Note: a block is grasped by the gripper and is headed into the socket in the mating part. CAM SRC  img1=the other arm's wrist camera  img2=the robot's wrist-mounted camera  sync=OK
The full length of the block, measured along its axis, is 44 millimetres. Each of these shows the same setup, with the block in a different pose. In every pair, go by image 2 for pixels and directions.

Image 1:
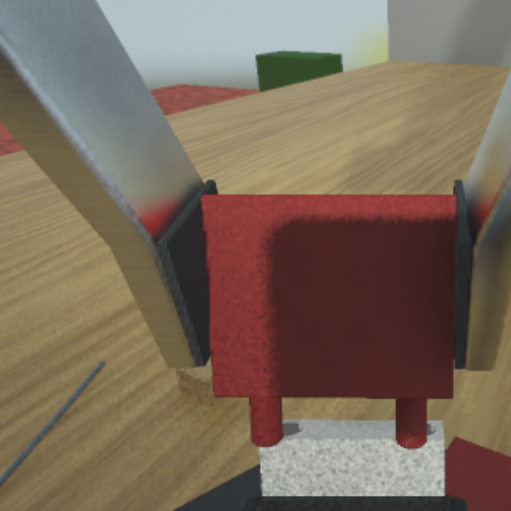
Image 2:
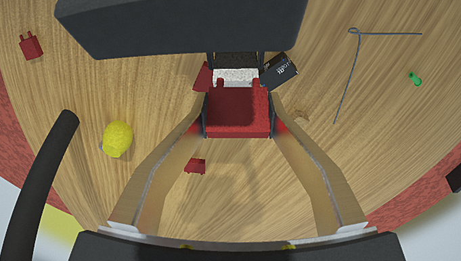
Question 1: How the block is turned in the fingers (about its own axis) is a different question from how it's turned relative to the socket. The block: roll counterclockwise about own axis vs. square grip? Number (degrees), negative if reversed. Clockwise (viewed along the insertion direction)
0

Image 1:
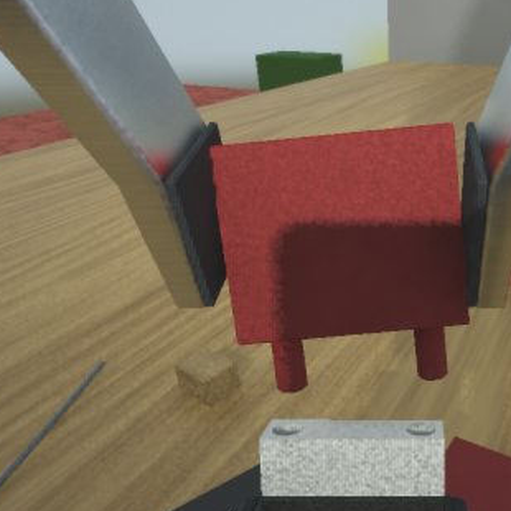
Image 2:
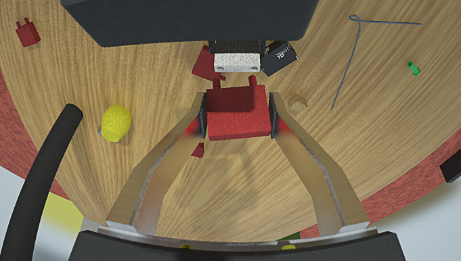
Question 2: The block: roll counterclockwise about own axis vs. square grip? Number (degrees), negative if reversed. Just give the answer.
0

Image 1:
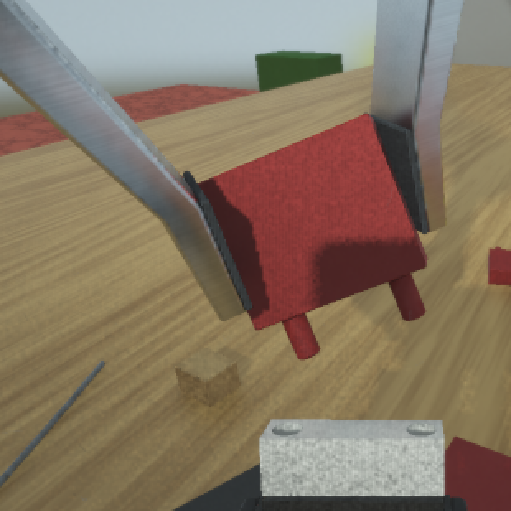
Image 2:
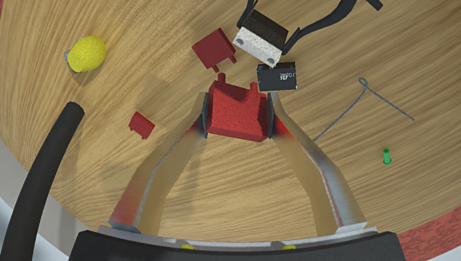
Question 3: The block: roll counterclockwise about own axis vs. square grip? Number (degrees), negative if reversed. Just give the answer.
-26

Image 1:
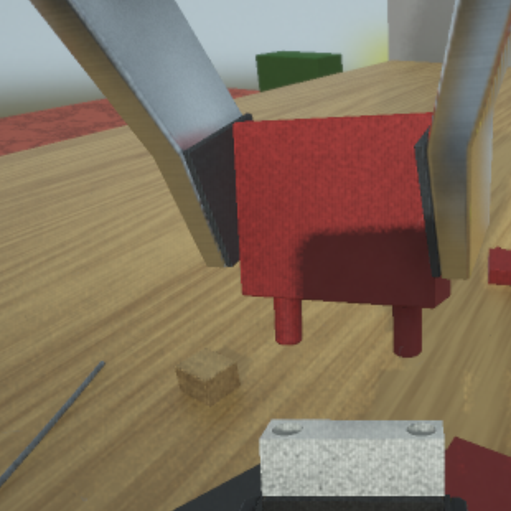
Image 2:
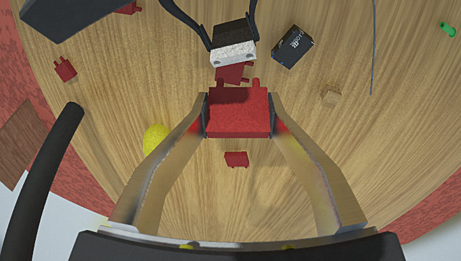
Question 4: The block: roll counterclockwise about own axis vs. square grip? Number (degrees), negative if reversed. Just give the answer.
0
